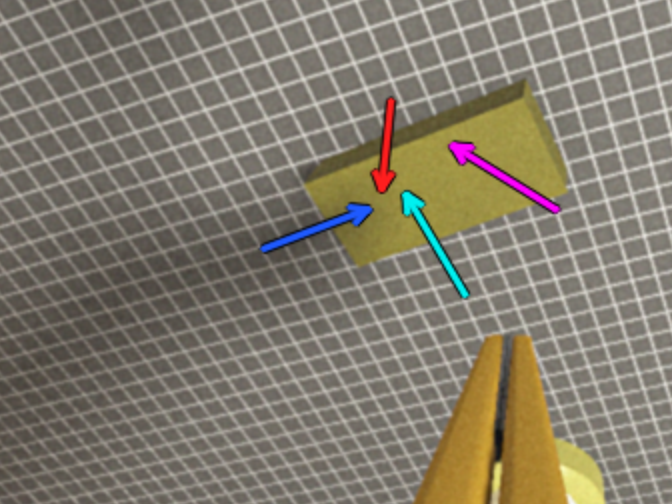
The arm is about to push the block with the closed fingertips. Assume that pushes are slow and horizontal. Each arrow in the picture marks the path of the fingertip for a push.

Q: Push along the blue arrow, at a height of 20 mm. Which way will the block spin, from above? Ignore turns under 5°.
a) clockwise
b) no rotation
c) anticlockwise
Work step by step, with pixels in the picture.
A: The push goes from (263, 248) to (367, 209).
In the picture, it goes mostly right.
The center of mass is at (439, 175). Projected to the push's height, it's at (436, 183).
The push's line passes through the center of mass.
Pushing right, through the center of mass, slides it with almost no turn.
Answer: b
